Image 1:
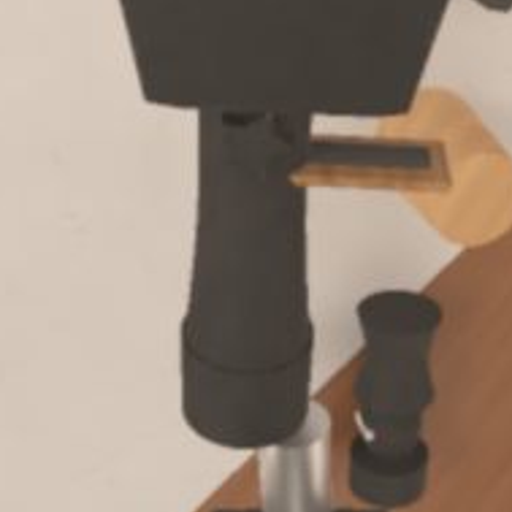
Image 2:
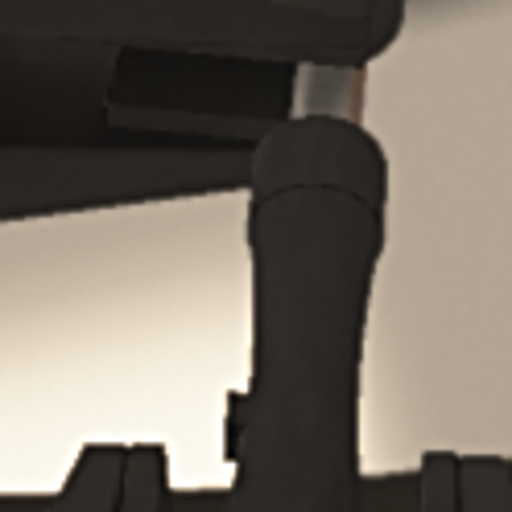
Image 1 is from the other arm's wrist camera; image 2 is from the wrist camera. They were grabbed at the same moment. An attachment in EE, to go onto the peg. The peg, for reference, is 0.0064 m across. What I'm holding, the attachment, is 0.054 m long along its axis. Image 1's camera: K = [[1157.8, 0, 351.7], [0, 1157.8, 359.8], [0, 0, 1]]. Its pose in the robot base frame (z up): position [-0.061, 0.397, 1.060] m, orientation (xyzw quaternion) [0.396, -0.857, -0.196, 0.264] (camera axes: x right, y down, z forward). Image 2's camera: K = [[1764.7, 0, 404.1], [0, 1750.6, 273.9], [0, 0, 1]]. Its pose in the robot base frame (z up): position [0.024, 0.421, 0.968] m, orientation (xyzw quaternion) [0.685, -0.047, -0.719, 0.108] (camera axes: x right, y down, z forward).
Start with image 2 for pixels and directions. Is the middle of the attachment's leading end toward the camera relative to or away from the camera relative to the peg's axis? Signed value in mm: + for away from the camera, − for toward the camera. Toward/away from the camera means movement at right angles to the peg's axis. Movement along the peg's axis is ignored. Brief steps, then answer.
Image 2: leading end at (320,164), peg at (319,191)
Image 1: leading end at (245,407), peg at (293,422)
Let g be the gap along the axis, d the offset away from image 2's camera, and s the offset to the right in image 2
s ≈ -0.1 mm
In image 2 it looks -2.2 mm out along the axis: 0.59 g + 0.81 d = -2.2
In image 1 it looks 1.5 mm out along the axis: 0.71 g - 0.06 d + 0.7 s = 1.5
Solving: g = 1.9 mm, d = -4.1 mm
Answer: -4.1
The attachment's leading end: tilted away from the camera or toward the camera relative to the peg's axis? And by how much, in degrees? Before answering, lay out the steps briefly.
If it were straight, the attachment would be seen about 35° from end-on
It's seen about 40° from end-on
Its tail end leans 40 - 35 = 5° away from the camera, so its leading end points toward the camera
Answer: toward, 5°
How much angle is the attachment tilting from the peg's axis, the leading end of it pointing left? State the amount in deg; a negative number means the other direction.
+1
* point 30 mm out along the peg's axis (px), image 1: (278,118)
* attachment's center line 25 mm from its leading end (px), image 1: (253,155)
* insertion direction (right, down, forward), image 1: [0.00, 0.75, 0.66]
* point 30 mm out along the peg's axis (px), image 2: (293,439)
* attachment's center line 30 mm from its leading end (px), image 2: (300,442)
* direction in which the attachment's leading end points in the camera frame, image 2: [0.01, -0.69, 0.72]
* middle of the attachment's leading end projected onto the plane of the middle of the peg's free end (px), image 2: (322,151)
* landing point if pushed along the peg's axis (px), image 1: (246,422)
